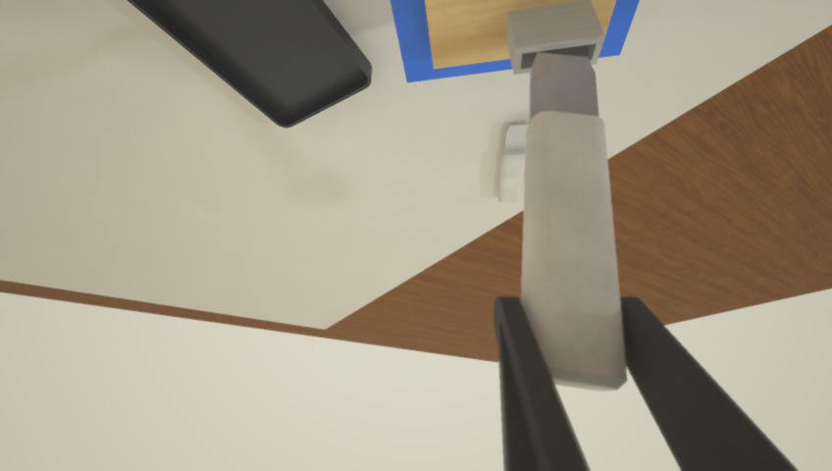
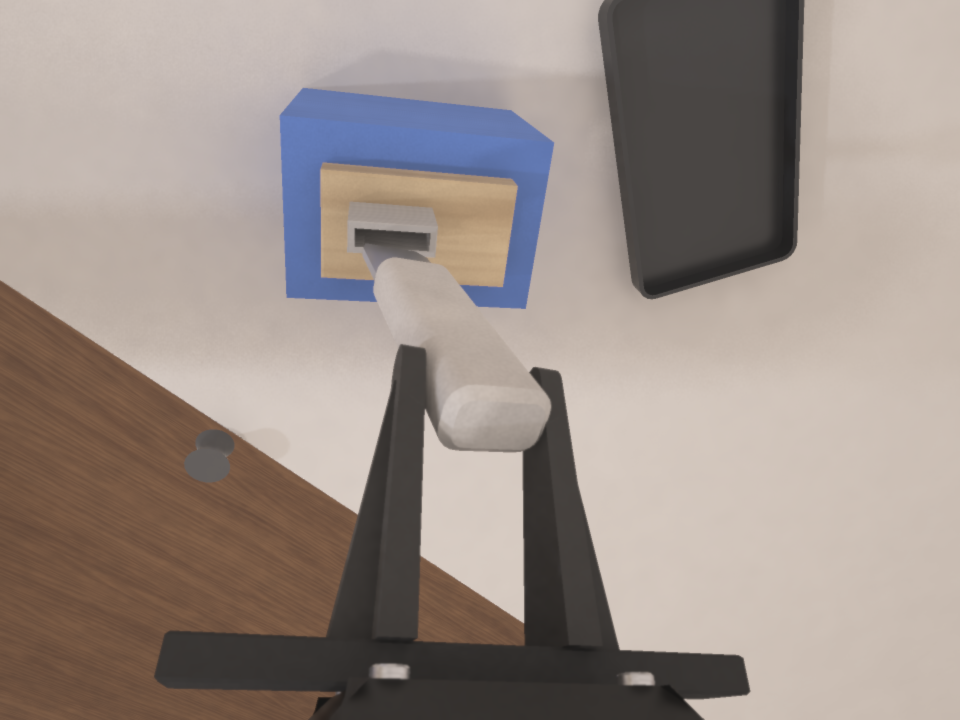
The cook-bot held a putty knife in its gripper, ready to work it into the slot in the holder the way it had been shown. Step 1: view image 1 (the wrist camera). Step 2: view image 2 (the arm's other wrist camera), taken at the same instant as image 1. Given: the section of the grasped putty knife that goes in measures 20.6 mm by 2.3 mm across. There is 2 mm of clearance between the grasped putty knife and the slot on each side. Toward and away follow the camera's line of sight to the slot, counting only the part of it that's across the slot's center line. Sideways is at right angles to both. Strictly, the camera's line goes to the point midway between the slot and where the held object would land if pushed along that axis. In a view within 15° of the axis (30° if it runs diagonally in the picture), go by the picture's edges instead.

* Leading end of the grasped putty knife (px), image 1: [561, 56]
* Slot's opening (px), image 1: [557, 56]
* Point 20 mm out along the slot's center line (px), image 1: [568, 96]
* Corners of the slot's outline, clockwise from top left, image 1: [522, 53], [596, 43], [591, 60], [520, 69]
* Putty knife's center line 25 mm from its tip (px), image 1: [563, 111]
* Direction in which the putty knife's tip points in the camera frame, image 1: [0.15, -0.89, 0.42]
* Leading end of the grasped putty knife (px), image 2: [390, 249]
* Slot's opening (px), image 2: [392, 239]
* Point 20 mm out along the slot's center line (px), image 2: [394, 261]
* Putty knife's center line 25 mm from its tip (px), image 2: [406, 275]
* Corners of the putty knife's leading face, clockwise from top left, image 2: [365, 243], [415, 251], [415, 254], [364, 246]
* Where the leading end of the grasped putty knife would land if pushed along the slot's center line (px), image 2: [390, 246]
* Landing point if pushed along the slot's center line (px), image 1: [560, 51]

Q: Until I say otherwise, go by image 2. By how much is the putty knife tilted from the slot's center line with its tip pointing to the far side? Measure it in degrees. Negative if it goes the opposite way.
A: 1

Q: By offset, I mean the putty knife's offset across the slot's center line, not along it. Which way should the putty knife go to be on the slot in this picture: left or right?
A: right

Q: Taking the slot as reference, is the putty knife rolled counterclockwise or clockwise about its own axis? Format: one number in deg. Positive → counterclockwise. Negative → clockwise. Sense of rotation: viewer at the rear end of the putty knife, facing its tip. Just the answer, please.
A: -9

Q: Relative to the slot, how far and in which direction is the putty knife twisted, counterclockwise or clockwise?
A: It's twisted 9° clockwise.

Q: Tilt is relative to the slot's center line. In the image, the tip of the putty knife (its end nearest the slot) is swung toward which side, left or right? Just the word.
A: left

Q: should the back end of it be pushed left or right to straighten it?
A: left

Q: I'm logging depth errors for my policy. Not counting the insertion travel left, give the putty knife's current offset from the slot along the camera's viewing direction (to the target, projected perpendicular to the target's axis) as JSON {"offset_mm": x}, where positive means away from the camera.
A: {"offset_mm": 2.1}

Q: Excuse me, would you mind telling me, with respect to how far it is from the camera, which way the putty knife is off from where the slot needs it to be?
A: Too far from the camera

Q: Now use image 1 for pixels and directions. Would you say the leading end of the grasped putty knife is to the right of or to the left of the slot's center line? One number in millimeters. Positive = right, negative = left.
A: 1.4
